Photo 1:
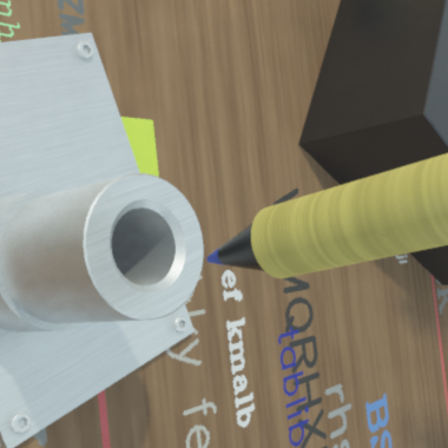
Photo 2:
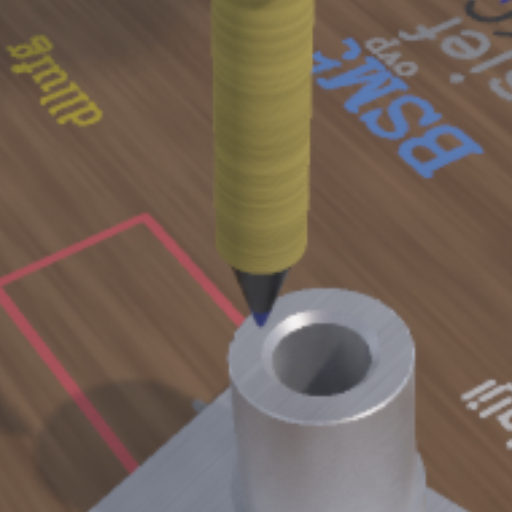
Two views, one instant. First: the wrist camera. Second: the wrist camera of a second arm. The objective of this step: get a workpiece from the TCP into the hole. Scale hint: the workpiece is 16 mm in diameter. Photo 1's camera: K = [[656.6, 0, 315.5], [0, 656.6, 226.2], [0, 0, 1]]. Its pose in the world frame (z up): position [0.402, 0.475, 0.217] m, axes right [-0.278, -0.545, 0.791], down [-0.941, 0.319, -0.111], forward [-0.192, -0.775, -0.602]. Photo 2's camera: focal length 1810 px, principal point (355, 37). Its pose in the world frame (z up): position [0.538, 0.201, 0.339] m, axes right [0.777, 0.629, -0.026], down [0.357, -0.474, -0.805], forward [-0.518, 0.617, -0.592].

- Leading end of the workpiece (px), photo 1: (209, 259)
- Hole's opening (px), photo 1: (149, 245)
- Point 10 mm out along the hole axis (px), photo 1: (177, 241)
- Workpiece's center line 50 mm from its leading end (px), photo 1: (382, 216)
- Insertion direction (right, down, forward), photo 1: [-0.79, 0.11, 0.60]
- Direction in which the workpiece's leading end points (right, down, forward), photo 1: [-0.77, 0.20, 0.61]
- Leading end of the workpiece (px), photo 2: (260, 323)
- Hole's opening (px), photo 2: (321, 352)
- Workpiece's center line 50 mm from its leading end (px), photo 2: (261, 123)
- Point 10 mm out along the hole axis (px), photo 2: (319, 314)
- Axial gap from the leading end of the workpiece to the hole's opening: 9.4 mm
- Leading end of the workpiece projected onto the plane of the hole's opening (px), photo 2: (263, 359)
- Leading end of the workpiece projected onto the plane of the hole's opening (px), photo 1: (183, 262)

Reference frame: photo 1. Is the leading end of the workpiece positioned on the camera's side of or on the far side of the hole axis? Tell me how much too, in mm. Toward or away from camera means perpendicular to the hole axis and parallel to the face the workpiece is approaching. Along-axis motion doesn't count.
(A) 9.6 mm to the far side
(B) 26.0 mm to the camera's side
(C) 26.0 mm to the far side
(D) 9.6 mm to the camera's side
A

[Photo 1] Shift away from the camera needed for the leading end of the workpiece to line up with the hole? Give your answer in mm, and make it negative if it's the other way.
-9.6

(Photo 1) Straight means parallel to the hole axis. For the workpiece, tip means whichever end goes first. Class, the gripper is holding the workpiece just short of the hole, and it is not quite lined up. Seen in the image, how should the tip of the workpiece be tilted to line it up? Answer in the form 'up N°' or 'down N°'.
up 5°

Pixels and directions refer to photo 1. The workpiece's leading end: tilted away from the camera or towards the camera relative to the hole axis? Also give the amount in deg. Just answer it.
Away, 1°

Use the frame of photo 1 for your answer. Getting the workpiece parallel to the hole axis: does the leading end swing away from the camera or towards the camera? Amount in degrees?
Towards, 1°

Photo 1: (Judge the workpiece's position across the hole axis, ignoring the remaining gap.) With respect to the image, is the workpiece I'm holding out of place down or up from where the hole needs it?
down

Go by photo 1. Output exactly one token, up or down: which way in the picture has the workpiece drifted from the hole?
down

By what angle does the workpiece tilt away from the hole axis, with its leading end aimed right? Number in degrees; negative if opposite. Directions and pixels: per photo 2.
-3

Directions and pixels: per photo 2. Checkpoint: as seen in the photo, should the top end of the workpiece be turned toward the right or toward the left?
left

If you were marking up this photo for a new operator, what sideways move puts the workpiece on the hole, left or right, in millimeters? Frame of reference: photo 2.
Right, 10.8 mm
